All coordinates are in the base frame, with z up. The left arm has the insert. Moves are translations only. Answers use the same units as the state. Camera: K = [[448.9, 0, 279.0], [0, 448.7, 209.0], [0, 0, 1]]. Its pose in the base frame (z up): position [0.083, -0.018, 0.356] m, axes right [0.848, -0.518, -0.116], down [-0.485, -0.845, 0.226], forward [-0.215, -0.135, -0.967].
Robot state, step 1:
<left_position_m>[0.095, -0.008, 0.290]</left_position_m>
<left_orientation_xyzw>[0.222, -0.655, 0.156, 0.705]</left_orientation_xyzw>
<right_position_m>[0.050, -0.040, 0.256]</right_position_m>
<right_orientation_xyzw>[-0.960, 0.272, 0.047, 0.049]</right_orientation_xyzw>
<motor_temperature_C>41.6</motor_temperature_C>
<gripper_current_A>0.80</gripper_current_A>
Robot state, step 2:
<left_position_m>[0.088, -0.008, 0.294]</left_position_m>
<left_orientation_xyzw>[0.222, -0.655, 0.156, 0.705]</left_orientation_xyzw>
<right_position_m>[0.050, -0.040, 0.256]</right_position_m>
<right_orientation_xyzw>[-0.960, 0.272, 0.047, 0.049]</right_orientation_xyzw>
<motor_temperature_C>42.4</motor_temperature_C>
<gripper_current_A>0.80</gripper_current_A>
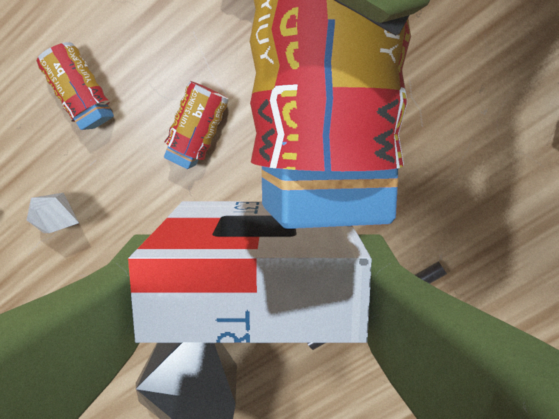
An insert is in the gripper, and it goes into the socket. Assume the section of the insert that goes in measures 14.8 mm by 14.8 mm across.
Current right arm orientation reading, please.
[-0.960, 0.272, 0.047, 0.049]

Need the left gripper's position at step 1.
[0.095, -0.008, 0.290]

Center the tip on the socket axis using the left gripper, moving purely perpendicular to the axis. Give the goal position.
[0.076, 0.000, 0.263]
